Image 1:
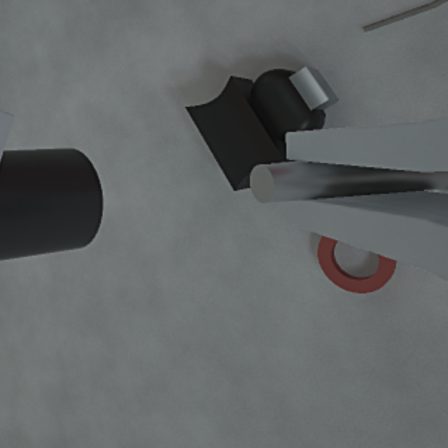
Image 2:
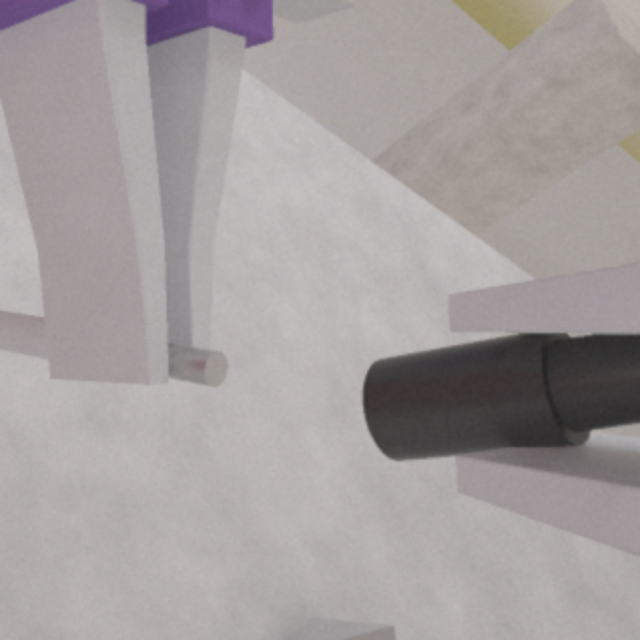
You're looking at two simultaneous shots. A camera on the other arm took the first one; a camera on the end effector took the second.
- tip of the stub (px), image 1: [261, 183]
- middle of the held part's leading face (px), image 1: [73, 197]
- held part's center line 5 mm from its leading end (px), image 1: [40, 200]
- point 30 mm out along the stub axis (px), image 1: [59, 197]
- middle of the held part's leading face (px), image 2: [389, 409]
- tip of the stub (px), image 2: [216, 369]
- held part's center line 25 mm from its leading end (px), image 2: [599, 380]
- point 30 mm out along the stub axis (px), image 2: [405, 403]
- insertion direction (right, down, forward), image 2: [-0.72, -0.08, 0.69]
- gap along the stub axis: 27.8 mm
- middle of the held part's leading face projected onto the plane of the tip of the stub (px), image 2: [217, 376]
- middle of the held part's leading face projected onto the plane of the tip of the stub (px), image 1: [256, 185]
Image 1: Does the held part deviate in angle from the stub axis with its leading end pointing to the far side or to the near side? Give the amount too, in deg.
far side, 17°
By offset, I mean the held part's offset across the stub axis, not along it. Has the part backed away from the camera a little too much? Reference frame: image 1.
Yes
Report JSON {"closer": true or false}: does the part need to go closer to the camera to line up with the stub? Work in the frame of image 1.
{"closer": true}
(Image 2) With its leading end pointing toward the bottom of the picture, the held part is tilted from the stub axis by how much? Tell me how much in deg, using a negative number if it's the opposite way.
16
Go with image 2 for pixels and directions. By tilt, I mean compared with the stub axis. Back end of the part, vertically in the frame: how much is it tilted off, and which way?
16°, up
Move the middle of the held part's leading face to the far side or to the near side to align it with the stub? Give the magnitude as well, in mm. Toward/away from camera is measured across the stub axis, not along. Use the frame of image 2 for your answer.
near side, 0.5 mm
